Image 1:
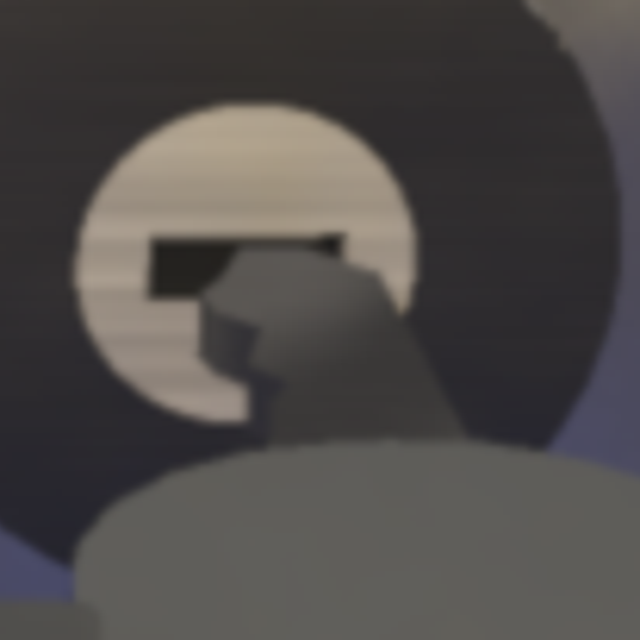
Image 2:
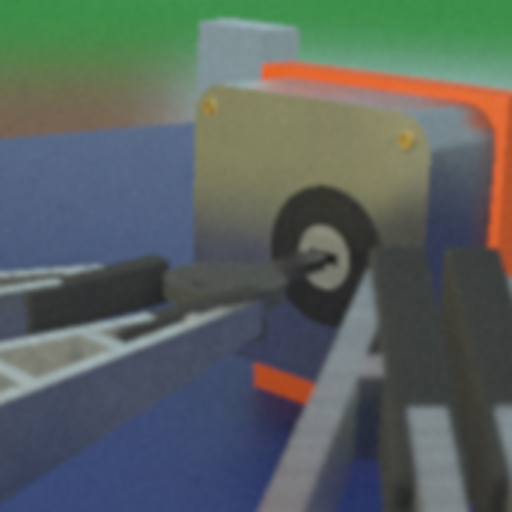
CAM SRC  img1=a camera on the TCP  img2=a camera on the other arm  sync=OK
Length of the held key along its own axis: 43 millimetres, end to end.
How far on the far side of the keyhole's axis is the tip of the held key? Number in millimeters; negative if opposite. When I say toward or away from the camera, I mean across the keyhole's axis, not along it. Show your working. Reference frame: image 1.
Image 1: tip at (268, 278), keyhole at (246, 266)
Image 2: tip at (319, 257), keyhole at (323, 256)
Let g be the gap along the axis, d the offset away from image 1's camera, and s the offset to the right in image 1
s ≈ 0.8 mm
In image 1 it looks 0.7 mm out along the axis: 0.4 g + 0.92 d - 0.01 s = 0.7
In image 2 it looks 0.9 mm out along the axis: 0.66 g + 0.12 d - 0.74 s = 0.9
Solving: g = 2.3 mm, d = -0.2 mm
Final answer: -0.2
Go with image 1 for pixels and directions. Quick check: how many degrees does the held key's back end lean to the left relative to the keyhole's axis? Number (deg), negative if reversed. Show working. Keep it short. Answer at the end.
Tip at (268, 278)
30 mm back along its center line: (419, 619)
If it were straight, that would be at (352, 636)
The difference has a component of 69.1 px to the right
At about 30.44 px/mm, that's 69.1 / 30.44 = 2.3 mm
Its back end leans asin(2.3 / 30) = 4° that way, so its tip points to the left
Final answer: -4
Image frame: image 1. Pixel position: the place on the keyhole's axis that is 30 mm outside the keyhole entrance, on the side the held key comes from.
(324, 615)
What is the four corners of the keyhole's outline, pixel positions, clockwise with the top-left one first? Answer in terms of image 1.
(148, 233), (346, 233), (342, 299), (146, 299)
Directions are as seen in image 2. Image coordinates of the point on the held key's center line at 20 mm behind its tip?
(261, 275)
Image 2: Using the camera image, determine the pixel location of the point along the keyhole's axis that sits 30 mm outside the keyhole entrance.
(227, 284)
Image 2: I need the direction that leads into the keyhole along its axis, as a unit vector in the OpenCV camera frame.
[0.66, -0.17, 0.73]
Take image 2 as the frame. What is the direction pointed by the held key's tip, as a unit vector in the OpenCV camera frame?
[0.60, -0.17, 0.78]
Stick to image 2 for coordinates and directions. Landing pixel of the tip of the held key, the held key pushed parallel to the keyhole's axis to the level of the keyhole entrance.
(326, 255)
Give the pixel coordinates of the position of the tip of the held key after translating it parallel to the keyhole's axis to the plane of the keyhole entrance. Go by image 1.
(263, 257)
